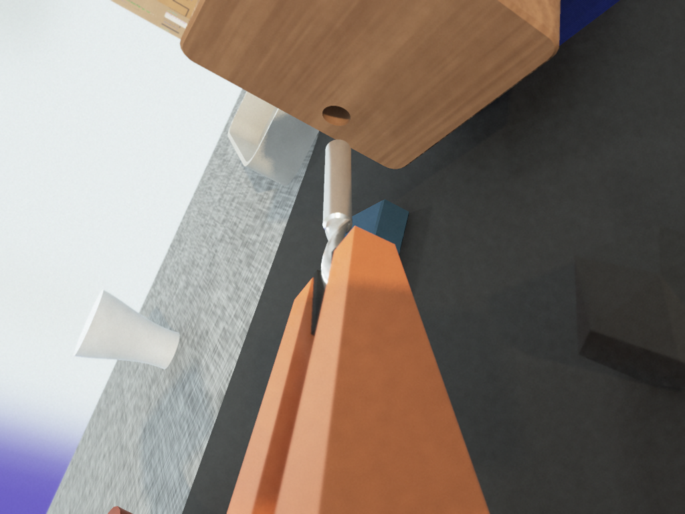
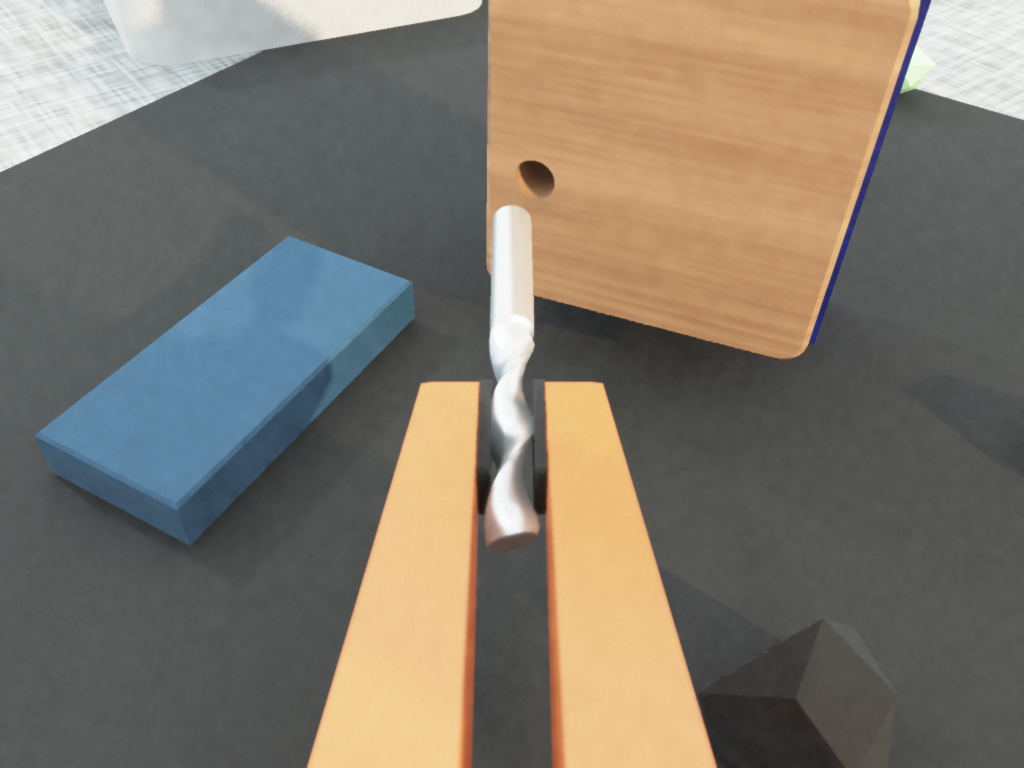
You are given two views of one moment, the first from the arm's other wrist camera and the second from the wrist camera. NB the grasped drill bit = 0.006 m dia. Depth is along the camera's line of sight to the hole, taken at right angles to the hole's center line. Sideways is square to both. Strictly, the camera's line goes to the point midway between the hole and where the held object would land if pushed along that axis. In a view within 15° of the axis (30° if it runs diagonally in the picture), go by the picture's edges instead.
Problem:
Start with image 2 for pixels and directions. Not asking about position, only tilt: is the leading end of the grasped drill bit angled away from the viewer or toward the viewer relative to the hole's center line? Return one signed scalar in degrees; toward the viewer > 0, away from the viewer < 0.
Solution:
-10.8
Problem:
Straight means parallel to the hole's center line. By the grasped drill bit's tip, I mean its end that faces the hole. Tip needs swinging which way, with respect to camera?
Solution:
Toward the camera.
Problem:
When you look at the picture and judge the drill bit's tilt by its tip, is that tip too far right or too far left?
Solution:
The tip is too far left.
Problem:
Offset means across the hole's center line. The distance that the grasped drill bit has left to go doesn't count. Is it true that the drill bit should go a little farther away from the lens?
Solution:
No
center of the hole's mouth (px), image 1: (336, 115)
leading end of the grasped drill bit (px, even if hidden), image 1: (338, 149)
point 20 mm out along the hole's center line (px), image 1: (319, 183)
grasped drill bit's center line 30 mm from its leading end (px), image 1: (337, 232)
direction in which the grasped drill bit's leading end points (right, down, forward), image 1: [0.00, -0.68, 0.73]
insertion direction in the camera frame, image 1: [0.18, -0.86, 0.47]
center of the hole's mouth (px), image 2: (534, 179)
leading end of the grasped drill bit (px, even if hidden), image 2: (511, 219)
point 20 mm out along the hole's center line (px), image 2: (487, 247)
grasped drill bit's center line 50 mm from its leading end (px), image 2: (511, 456)
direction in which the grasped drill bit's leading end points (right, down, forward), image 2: [0.00, -0.68, 0.73]
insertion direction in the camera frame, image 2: [0.36, -0.64, 0.68]
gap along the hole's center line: 8.2 mm
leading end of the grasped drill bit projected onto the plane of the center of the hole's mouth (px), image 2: (530, 193)
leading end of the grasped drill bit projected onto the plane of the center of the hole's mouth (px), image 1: (344, 122)
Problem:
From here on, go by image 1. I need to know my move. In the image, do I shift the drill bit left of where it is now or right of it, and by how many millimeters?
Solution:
Left of it, 2.3 mm
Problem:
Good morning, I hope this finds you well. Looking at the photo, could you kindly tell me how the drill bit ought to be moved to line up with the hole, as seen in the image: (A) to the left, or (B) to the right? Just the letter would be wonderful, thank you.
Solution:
A
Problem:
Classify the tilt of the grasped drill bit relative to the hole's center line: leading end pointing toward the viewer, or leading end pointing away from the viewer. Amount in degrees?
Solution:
away, 19.9°
